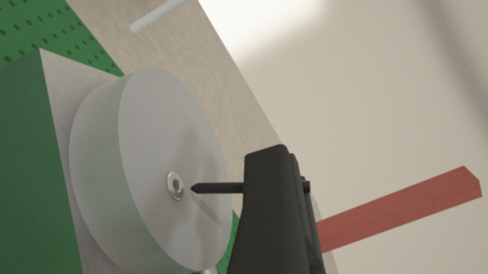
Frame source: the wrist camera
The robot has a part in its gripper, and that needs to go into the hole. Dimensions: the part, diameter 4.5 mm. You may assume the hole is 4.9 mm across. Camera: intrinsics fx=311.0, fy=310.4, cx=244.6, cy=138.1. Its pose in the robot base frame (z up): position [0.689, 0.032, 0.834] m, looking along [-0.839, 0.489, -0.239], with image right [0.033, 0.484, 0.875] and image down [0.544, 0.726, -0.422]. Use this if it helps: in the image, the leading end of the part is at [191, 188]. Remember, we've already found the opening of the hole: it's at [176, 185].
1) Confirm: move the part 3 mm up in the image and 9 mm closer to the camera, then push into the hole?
Not yet. Tilt the part's tail end 14° up in the image, pivoting on its tip. Then make that move, and guide it straight in.

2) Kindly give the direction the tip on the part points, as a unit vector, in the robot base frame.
[-0.23, -0.29, -0.93]

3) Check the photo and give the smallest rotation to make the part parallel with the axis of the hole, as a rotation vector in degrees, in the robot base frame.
[11, -8, 0]

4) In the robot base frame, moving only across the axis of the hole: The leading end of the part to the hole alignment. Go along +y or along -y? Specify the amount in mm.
-y, 7 mm
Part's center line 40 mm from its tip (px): [289, 186]
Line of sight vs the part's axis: 64°
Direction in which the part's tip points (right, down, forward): [-0.96, 0.06, 0.27]
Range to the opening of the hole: 12.3 cm
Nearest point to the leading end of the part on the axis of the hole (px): [179, 184]
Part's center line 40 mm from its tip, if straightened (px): [284, 161]
